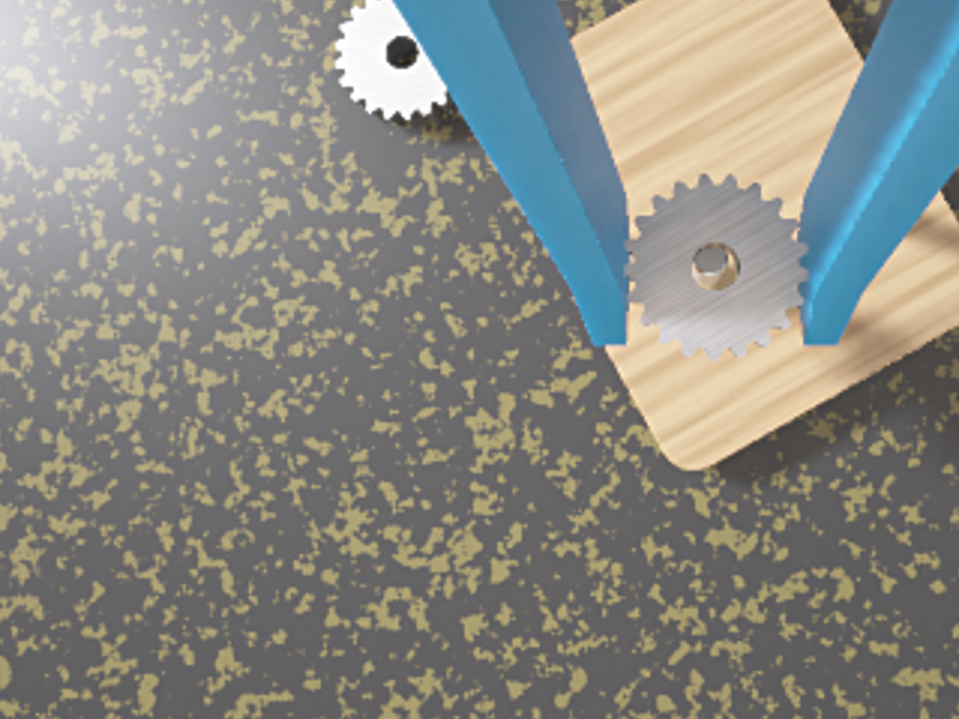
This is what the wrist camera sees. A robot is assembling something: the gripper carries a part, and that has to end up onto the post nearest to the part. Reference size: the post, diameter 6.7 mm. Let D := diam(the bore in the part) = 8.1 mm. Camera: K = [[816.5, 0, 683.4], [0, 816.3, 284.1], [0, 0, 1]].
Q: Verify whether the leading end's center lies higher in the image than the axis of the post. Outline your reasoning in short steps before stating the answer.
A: Leading end at (714, 270), post at (710, 257)
Gap along the axis ≈ 5.2 mm
Pushed straight on, it lands at (713, 272)
Its miss has a component of 14.7 px toward the bottom of the picture
Scale that way ≈ 5.41 px/mm
Offset = 14.7 / 5.41 = 2.7 mm
So: No

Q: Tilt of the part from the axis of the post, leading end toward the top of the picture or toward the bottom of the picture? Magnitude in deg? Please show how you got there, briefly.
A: Leading end at (714, 270)
10 mm back along its center line: (715, 266)
If it were straight, that would be at (715, 265)
The difference has a component of 0.5 px toward the bottom of the picture
At about 6.02 px/mm, that's 0.5 / 6.02 = 0.1 mm
Its back end leans asin(0.1 / 10) = 1° that way, so its leading end points toward the top of the picture
So: Up, 1°
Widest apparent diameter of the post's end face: 31 px
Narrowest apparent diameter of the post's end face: 31 px
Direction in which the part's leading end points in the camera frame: [0.00, 0.05, 1.00]
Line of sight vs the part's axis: 4°
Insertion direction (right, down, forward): [0.01, 0.06, 1.00]
